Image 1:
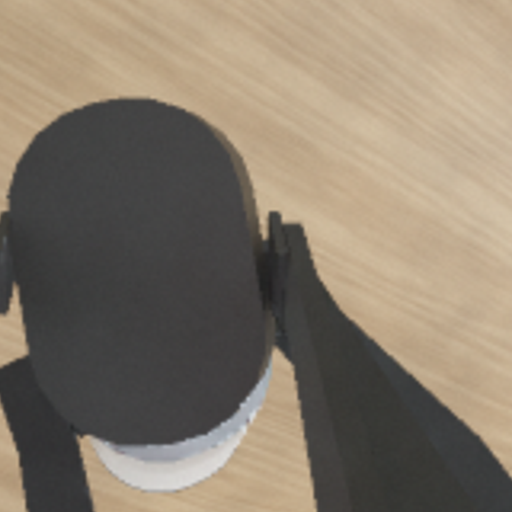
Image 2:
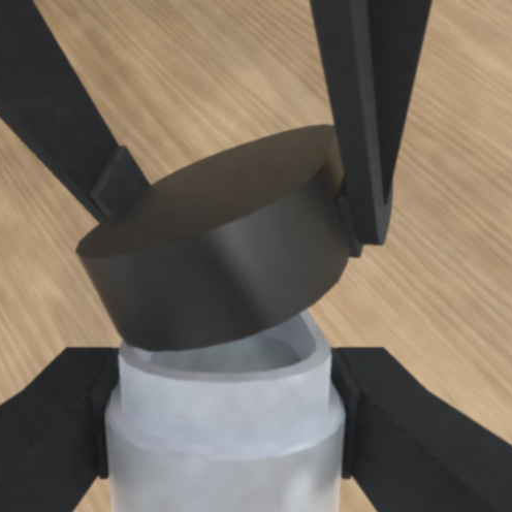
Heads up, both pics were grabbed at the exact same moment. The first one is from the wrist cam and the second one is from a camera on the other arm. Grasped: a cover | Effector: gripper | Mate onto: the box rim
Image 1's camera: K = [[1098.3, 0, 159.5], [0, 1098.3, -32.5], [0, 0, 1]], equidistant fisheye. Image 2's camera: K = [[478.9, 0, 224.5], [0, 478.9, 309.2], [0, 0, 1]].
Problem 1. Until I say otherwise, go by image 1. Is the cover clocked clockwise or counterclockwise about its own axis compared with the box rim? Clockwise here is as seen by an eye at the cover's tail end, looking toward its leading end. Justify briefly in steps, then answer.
Across its leading end, its midline runs from (126, 108) to (181, 427)
Matched to the box rim, that would run from (76, 127) to (232, 411)
So it's rolled about 19° clockwise
Final answer: clockwise
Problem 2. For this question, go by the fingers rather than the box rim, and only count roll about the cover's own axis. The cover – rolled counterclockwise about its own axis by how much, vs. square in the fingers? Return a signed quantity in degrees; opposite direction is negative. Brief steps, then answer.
Across its leading end, its midline runs from (126, 108) to (181, 427)
Square in the fingers, that would run from (153, 105) to (153, 428)
So it's rolled about 10° counterclockwise
Final answer: +10
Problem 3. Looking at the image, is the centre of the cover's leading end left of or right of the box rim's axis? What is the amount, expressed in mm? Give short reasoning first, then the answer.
Leading end at (153, 268), box rim at (142, 304)
Gap along the axis ≈ 12.5 mm
Pushed straight on, it lands at (153, 285)
Its miss has a component of 11.3 px right
Scale that way ≈ 5.2 px/mm
Offset = 11.3 / 5.2 = 2.2 mm
Final answer: 2.2 mm right
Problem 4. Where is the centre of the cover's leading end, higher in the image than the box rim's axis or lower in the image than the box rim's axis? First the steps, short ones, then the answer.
Leading end at (153, 268), box rim at (142, 304)
Gap along the axis ≈ 12.5 mm
Pushed straight on, it lands at (153, 285)
Its miss has a component of 19.1 px up in the image
Scale that way ≈ 4.97 px/mm
Offset = 19.1 / 4.97 = 3.8 mm
Final answer: higher
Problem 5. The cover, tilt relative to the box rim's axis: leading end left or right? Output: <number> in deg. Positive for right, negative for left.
+12
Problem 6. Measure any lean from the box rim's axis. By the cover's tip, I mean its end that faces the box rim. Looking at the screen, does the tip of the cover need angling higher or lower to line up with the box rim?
Lower
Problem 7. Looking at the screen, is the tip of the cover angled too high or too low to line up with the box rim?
Too high
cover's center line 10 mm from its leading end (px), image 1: (140, 271)
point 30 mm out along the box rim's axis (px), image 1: (139, 262)
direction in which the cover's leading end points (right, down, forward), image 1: [0.21, 0.21, 0.96]
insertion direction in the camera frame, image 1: [0.00, 0.52, 0.85]
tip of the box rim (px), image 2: (225, 324)
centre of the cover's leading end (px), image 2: (244, 259)
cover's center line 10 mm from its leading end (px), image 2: (226, 210)
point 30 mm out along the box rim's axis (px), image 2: (225, 163)
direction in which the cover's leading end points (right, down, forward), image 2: [0.33, 0.84, 0.43]
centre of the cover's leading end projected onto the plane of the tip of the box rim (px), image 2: (243, 321)
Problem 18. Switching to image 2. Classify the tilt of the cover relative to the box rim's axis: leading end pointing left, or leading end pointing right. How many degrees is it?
19° right
